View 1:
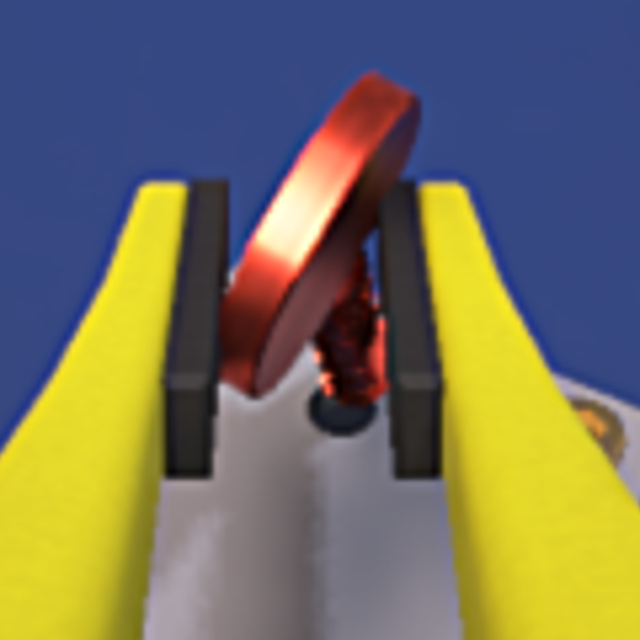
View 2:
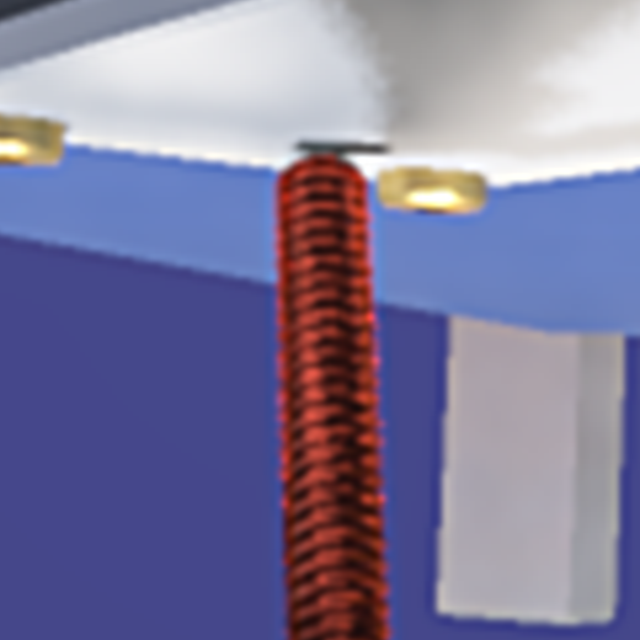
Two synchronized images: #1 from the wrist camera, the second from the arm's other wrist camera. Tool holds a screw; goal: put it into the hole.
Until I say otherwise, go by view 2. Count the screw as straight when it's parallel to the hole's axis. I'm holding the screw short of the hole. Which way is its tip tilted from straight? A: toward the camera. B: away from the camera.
B

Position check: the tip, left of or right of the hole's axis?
Left

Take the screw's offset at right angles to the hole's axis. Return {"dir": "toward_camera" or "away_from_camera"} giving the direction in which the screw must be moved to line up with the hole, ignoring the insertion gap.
{"dir": "toward_camera"}

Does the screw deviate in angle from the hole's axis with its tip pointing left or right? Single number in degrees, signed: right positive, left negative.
-4.3

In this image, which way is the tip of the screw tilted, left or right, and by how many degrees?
Left, 4.3 degrees
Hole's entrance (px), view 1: [341, 408]
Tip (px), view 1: [356, 375]
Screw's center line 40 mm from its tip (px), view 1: [318, 232]
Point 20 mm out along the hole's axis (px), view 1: [344, 203]
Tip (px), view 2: [320, 180]
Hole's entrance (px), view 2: [343, 147]
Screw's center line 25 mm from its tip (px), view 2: [337, 610]
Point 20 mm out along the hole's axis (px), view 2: [323, 539]
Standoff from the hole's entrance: 1.5 mm
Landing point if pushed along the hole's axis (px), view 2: [322, 150]
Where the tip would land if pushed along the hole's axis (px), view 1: [356, 390]
